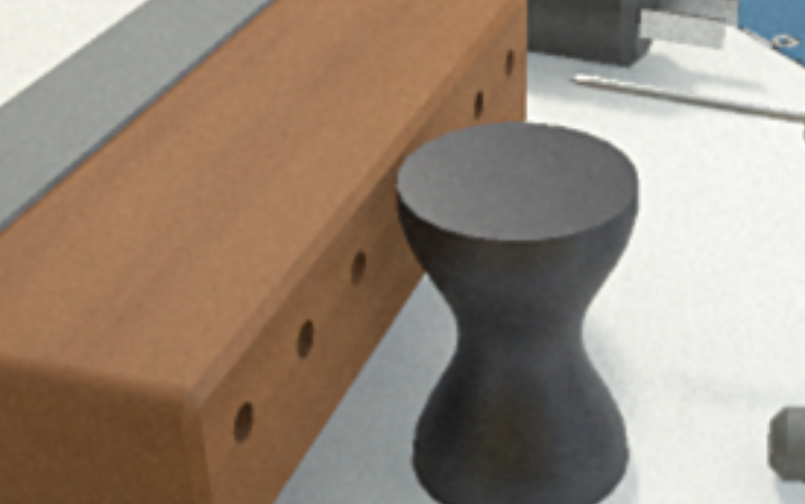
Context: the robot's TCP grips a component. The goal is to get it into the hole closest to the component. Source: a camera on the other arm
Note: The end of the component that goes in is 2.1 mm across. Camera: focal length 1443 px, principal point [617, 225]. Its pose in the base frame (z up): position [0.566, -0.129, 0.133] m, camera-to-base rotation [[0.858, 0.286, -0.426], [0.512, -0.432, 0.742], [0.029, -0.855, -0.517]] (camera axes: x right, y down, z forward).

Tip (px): [567, 78]
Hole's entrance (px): [509, 63]
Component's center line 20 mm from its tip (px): [691, 99]
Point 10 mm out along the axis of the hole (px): [571, 71]
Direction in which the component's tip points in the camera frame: [-0.97, -0.18, 0.17]
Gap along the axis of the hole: 8.9 mm
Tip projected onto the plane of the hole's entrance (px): [513, 71]
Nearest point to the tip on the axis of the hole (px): [564, 70]

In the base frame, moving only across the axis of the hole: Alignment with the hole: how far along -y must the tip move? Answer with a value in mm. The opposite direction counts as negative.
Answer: 1.7

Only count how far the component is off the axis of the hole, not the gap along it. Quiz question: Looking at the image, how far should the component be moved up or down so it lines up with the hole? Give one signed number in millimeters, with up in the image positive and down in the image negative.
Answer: +1.1 mm

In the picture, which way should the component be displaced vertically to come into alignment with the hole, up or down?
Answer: Up

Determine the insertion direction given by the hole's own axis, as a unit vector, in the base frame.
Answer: [-0.96, -0.30, 0.00]

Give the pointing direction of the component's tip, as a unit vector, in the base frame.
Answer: [-0.95, -0.29, 0.04]

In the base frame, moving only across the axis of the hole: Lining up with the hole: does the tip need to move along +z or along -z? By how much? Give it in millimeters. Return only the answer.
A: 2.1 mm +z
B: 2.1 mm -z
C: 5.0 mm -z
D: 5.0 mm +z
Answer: A

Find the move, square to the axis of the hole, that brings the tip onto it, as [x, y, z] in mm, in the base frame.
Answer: [0.5, -1.7, 2.1]
